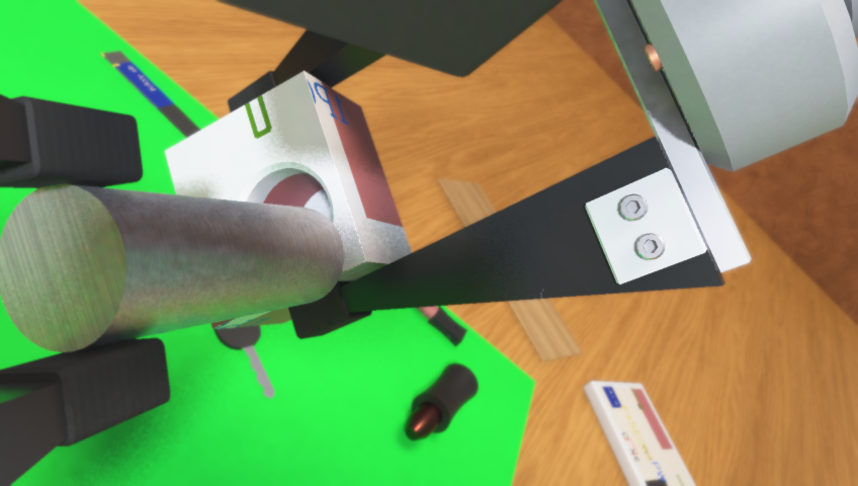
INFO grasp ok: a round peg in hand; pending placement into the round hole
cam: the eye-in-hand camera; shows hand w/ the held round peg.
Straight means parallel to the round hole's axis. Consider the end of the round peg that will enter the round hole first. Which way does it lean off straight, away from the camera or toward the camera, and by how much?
Away from the camera, 4.1°

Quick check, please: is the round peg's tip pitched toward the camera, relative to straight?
No

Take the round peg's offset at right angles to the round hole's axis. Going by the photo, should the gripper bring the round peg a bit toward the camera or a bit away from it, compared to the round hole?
A bit away from the camera, 10.3 mm.

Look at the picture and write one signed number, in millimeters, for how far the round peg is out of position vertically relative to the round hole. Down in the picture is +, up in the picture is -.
+7.9 mm

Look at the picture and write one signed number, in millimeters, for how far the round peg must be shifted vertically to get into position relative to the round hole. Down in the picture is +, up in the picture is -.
-7.9 mm

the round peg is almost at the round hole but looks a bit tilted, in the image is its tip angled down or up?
its tip is angled up.

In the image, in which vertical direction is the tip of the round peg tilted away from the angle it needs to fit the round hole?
Up

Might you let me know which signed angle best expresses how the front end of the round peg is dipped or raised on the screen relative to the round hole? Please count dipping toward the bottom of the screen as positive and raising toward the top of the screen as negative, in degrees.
-4.4°
